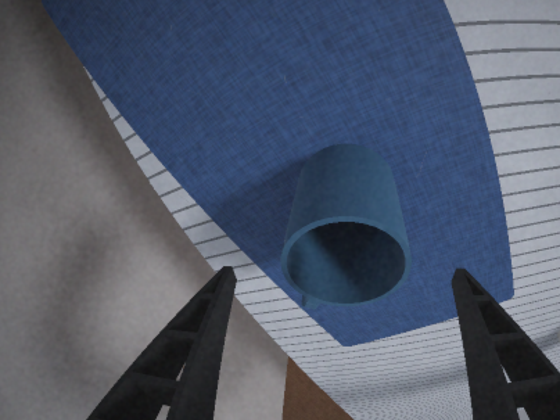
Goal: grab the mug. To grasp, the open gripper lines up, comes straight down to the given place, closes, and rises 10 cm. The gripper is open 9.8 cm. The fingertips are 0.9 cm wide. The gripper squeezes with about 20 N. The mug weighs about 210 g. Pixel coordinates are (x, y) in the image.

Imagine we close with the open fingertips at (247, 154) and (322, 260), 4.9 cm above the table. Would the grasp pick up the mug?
No
